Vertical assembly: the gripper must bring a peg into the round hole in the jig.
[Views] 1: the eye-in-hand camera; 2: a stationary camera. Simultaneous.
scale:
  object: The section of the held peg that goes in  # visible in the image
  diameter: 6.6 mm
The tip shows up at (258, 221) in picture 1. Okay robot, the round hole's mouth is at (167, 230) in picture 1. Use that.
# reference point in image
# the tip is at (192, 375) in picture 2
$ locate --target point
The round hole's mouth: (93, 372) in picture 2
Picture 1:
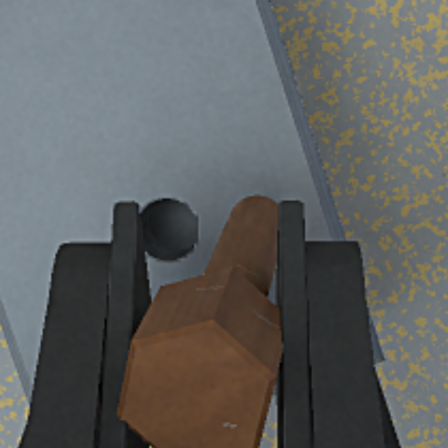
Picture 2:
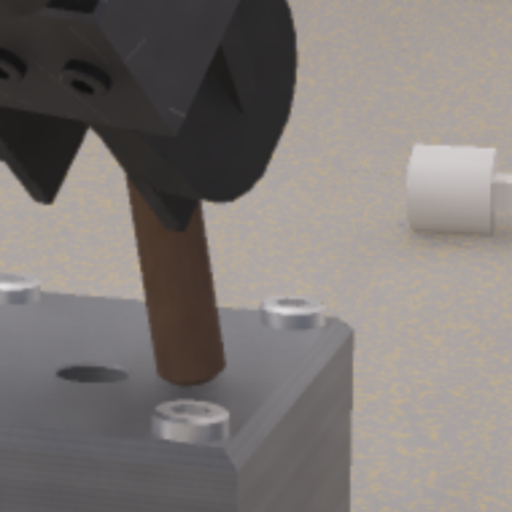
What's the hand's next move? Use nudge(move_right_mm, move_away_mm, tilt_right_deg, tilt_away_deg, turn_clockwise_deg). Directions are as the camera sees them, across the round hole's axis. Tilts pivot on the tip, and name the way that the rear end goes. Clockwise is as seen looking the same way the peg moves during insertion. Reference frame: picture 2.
nudge(-9.5, 4.7, 9, 8, 0)
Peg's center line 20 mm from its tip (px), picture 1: (237, 279)
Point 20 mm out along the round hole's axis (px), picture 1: (144, 248)
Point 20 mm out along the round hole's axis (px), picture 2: (95, 170)
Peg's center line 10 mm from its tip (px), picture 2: (177, 277)
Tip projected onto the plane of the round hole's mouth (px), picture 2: (192, 388)
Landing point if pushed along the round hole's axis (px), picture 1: (258, 220)
